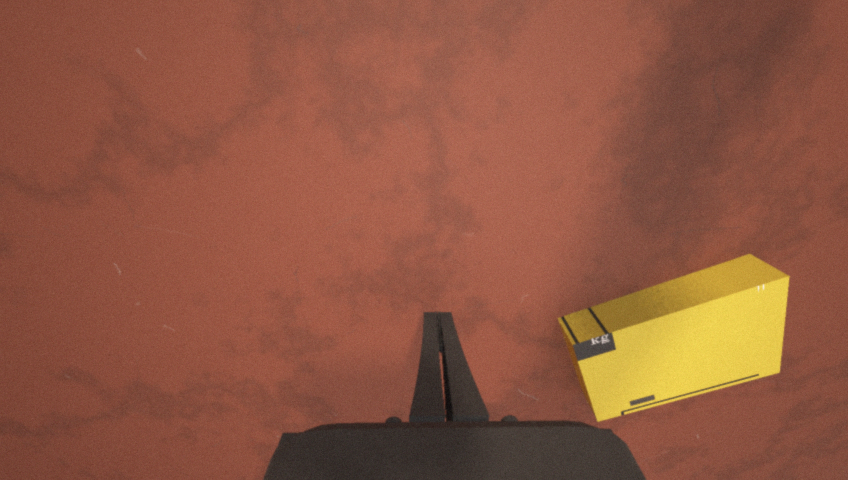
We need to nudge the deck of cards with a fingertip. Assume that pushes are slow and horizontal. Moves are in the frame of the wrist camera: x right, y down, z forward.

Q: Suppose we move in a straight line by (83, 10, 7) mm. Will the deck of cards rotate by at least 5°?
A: No

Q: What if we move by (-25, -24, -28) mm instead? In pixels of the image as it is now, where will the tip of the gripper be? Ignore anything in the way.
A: (380, 272)

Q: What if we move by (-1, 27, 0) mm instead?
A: (434, 367)
